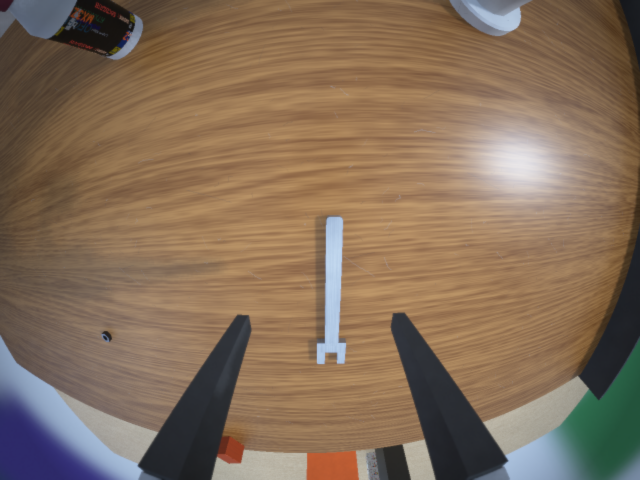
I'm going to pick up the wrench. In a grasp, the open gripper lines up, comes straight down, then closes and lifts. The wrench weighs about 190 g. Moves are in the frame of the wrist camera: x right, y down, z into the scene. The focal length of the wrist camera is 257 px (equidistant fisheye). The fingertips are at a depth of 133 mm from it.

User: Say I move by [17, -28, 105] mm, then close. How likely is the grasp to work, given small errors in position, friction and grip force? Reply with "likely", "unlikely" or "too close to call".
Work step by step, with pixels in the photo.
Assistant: Open fingertips: [297, 258] and [380, 257]
Their height above the table: 5 mm
Way in: clear.
The fingers overlap it by 4 mm from their tips.
Width at the pads: 14 mm
Once gripped, the pads press on it head-on.
Weight: about 190 g
Center of mass: [332, 307], 55 mm horizontally from the middle of where it's gripped
The pads can hold that.
Answer: likely
